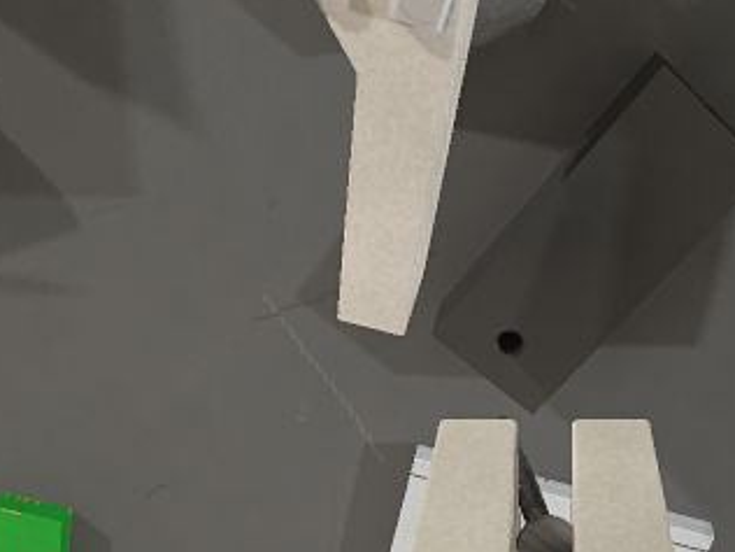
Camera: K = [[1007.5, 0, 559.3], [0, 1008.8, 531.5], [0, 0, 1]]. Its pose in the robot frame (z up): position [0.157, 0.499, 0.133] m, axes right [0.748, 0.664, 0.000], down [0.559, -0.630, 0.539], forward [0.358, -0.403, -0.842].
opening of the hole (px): x=509, y=344
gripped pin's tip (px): x=500, y=416
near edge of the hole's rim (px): x=510, y=332
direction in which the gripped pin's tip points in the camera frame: [-0.18, -0.46, 0.87]
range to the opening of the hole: 18.5 cm
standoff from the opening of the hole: 29.7 mm
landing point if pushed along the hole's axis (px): x=508, y=344
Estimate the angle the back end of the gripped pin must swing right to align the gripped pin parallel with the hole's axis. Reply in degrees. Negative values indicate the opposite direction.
-10
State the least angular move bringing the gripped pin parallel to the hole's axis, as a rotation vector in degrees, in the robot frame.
[11, -5, 0]
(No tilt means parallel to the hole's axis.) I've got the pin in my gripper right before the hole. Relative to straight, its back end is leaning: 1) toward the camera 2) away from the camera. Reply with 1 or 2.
1
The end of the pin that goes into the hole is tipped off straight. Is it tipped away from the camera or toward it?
away
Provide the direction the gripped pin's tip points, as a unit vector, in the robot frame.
[-0.08, -0.18, -0.98]
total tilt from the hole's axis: 12 degrees
